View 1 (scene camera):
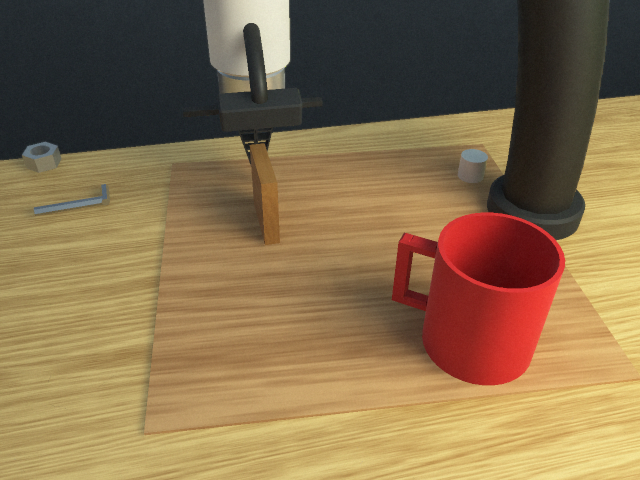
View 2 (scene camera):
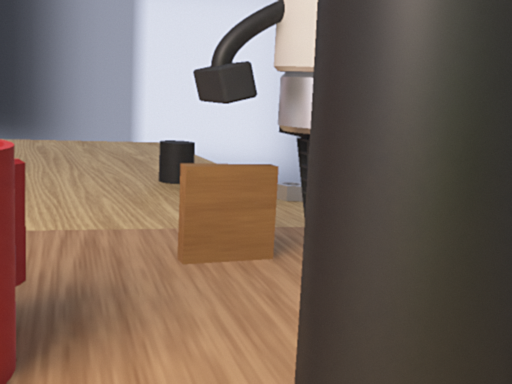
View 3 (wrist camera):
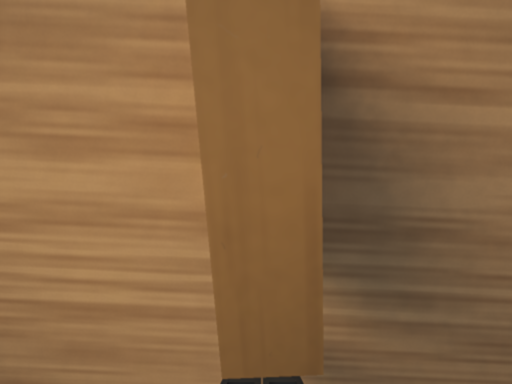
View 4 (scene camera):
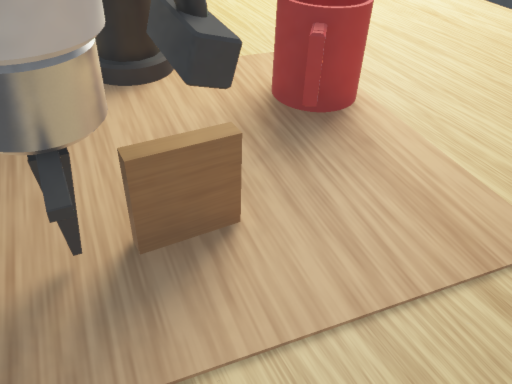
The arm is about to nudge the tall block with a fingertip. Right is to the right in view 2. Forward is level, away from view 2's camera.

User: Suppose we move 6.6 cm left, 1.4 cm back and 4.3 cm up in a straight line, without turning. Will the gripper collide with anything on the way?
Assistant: Yes
